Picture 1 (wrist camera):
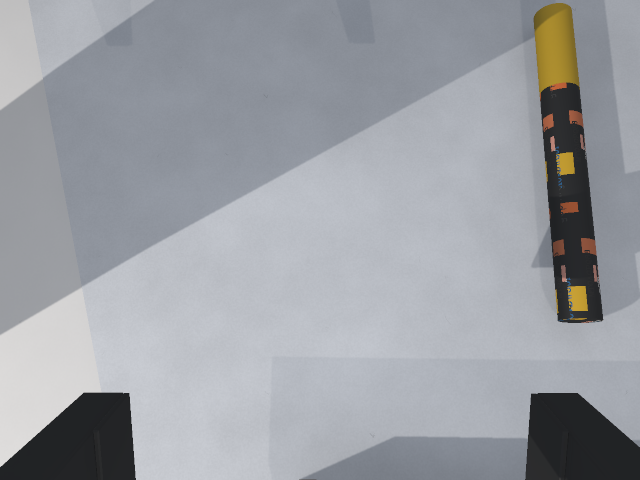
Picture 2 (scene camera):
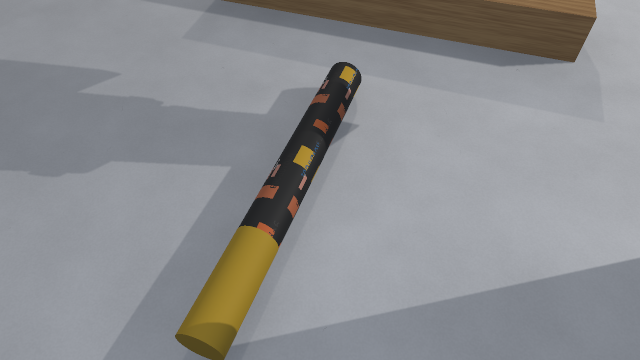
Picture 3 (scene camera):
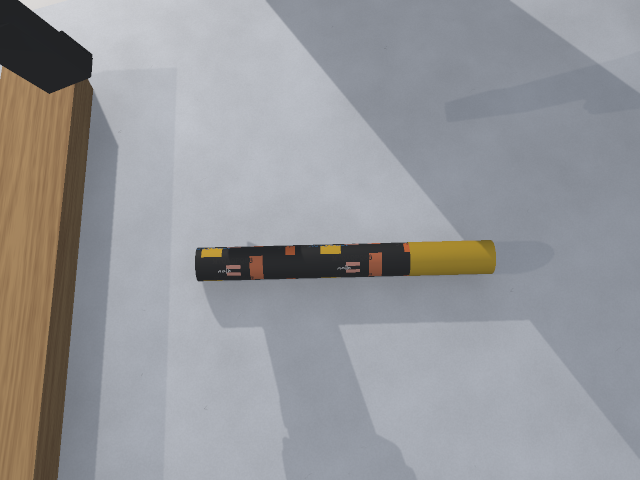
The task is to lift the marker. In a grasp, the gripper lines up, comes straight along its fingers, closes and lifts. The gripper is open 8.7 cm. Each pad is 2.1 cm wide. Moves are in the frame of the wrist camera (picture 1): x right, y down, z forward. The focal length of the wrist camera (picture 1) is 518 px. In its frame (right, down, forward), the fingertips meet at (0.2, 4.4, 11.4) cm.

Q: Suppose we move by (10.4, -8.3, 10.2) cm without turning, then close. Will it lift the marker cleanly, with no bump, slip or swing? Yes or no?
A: Yes

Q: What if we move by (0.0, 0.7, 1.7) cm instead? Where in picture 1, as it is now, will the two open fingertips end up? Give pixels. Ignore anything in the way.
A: (157, 439) and (500, 440)

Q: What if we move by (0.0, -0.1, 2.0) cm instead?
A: (160, 405) and (497, 405)

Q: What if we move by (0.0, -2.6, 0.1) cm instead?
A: (134, 317) and (525, 317)

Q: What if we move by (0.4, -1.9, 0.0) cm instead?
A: (153, 351) and (547, 351)

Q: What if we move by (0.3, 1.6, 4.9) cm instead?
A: (198, 428) and (474, 429)

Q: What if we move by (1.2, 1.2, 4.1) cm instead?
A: (222, 426) and (512, 427)
